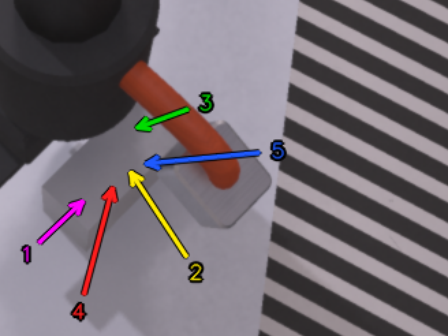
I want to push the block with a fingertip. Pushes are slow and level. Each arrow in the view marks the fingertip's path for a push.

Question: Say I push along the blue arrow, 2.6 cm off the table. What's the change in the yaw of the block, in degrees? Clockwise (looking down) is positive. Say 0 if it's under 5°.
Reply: -19
